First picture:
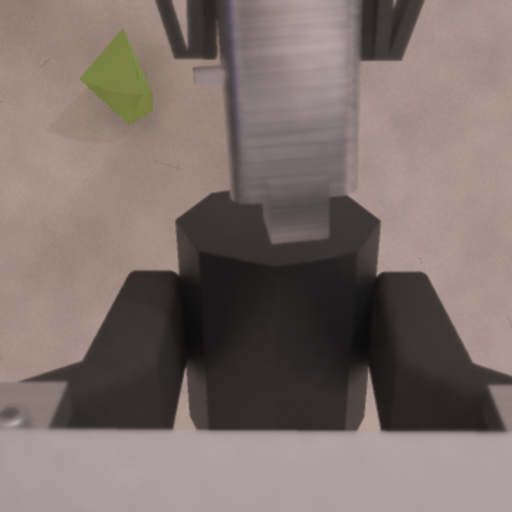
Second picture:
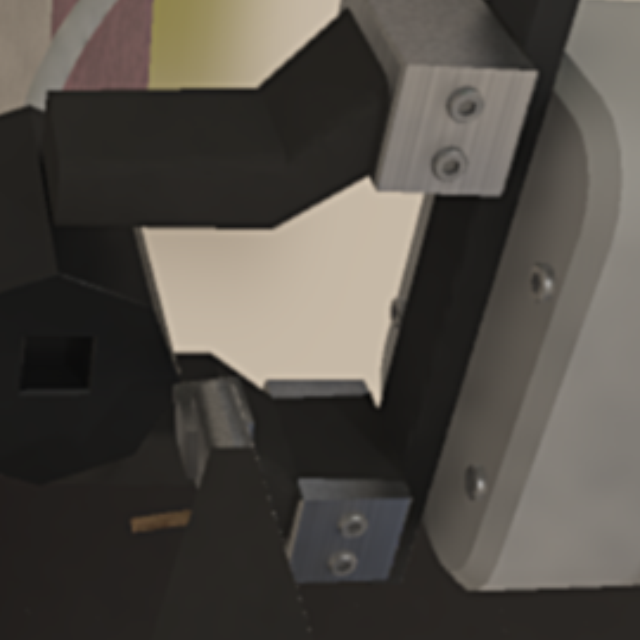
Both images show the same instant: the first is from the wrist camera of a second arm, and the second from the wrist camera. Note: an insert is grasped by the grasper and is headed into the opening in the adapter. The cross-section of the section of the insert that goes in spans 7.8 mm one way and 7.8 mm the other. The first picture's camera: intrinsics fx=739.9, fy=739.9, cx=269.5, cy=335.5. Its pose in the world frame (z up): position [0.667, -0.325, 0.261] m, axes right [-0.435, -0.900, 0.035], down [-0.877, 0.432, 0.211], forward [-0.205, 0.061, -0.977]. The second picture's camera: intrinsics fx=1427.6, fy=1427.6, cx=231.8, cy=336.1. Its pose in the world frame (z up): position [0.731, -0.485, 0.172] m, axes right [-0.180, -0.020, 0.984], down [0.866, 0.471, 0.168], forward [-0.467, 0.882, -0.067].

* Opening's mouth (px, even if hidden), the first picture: (297, 222)
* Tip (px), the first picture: (295, 229)
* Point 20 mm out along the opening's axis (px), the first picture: (299, 96)
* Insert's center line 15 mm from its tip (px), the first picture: (292, 120)
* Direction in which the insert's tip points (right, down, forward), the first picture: [0.04, 0.84, 0.55]
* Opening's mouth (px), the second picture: (57, 365)
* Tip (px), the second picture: (206, 402)
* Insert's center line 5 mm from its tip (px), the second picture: (214, 431)
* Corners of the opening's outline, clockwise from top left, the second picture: (25, 339), (93, 338), (88, 391), (21, 392)
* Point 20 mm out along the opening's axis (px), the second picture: (74, 478)
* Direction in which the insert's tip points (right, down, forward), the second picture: [-0.20, -0.64, 0.74]
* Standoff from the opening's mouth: 6.5 mm
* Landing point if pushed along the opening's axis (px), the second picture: (196, 369)
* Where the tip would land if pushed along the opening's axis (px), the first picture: (294, 271)
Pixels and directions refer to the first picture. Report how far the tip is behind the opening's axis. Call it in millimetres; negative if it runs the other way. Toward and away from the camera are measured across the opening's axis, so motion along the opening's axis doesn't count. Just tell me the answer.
-17.5
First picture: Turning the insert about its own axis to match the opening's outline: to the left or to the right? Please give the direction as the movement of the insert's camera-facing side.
Left
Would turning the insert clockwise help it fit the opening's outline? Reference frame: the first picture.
Yes.
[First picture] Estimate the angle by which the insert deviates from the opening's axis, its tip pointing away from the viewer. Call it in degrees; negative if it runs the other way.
1
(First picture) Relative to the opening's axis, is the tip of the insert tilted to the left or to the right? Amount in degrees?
2 degrees right
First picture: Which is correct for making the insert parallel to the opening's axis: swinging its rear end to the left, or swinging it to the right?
Right
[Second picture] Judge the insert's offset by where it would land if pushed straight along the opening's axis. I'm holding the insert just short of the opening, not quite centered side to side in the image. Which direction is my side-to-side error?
Rightward.
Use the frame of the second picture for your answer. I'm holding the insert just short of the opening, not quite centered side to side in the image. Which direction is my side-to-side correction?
Leftward.
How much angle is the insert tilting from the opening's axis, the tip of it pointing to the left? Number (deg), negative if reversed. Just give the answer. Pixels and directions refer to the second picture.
0
